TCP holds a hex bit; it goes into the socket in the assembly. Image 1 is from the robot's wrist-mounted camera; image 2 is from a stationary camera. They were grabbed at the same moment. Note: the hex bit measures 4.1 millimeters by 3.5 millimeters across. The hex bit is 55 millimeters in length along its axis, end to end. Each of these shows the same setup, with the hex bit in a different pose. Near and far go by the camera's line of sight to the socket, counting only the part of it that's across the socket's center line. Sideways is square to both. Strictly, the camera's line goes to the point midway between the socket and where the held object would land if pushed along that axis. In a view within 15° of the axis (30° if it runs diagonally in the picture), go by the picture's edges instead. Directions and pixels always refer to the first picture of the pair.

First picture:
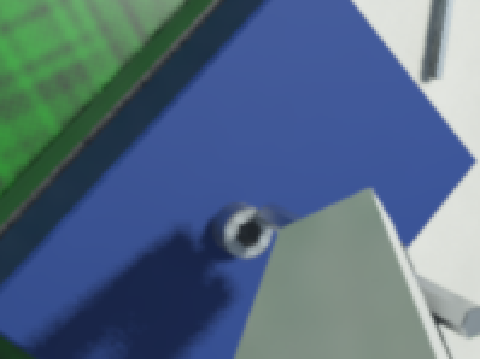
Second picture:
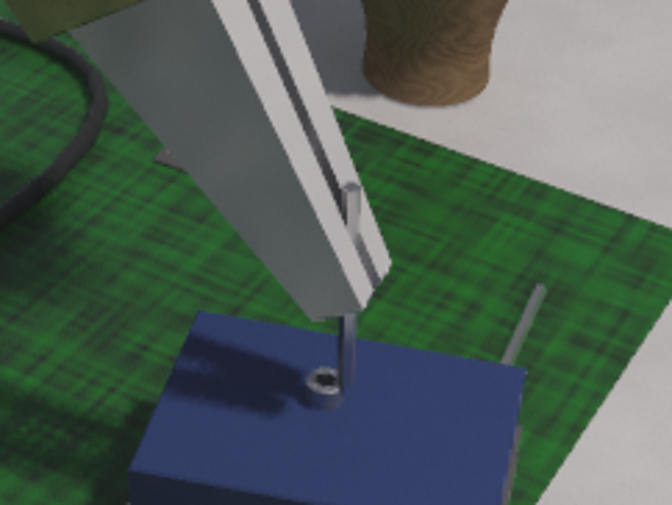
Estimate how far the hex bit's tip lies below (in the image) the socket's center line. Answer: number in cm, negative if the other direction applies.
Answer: -0.45
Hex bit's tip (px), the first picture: [268, 213]

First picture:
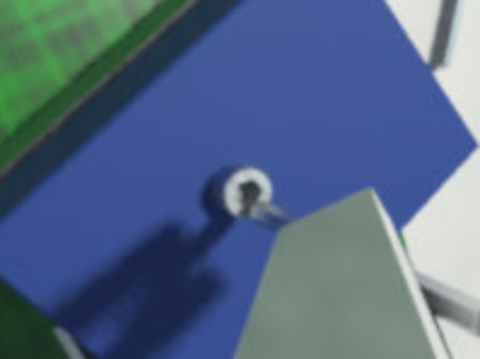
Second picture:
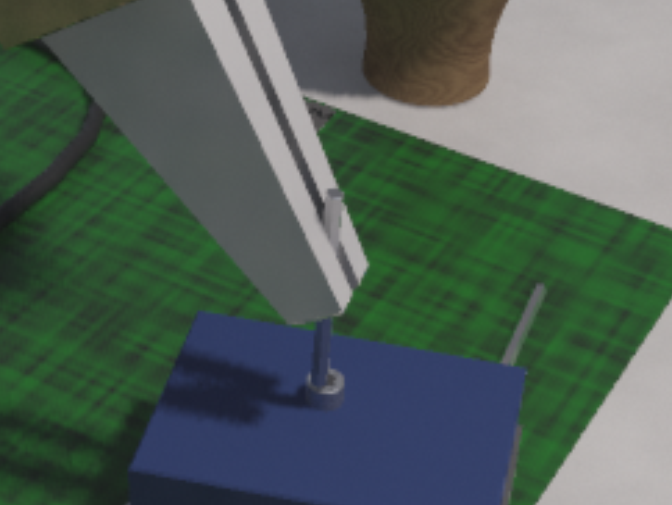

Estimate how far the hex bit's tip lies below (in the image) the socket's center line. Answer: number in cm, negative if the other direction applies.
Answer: 0.19

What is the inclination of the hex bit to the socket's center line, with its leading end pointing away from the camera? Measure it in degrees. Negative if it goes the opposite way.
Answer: -3
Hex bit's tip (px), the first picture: [259, 211]
